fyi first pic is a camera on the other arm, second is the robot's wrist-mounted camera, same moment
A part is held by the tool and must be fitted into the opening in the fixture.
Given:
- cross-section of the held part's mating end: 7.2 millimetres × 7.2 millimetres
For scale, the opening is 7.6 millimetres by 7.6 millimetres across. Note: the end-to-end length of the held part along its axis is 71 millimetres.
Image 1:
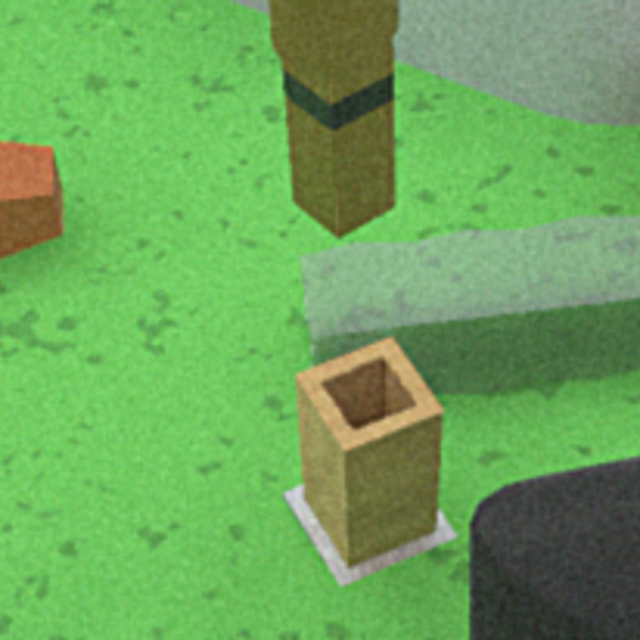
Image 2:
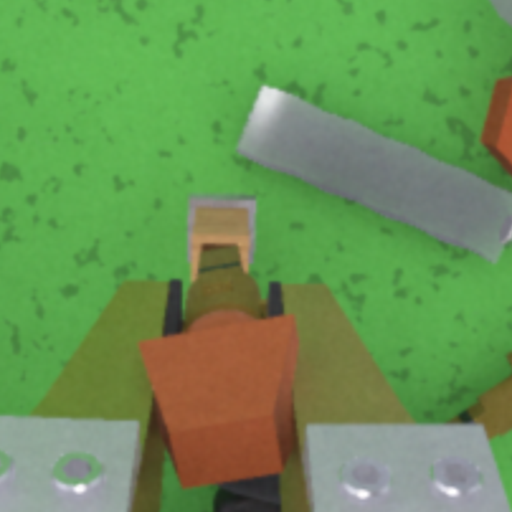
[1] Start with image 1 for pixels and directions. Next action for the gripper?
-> Tilt the part's back end 4.3° nearer to the camera, pivoting on its tip. Turn it 11.7° clockwise, as seen from its back end. Move the part 2 mm to the right and 5 mm nearer to the camera. Then guide it straight in.
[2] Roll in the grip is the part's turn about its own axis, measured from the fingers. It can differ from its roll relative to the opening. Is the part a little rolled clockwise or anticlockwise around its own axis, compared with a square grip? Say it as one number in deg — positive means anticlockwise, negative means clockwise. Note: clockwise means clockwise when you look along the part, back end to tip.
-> 11.7
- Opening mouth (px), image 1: (368, 392)
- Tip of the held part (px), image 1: (344, 206)
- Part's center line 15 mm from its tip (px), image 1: (337, 61)
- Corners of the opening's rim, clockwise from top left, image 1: (320, 381), (383, 356), (417, 404), (353, 430)
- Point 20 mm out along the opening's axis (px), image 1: (367, 246)
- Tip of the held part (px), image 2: (222, 267)
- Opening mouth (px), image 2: (220, 262)
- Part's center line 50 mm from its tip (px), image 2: (224, 373)
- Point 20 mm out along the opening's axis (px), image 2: (218, 298)
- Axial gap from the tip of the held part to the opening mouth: 20 mm
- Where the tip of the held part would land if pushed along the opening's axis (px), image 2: (223, 234)
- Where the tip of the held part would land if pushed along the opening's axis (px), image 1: (347, 353)
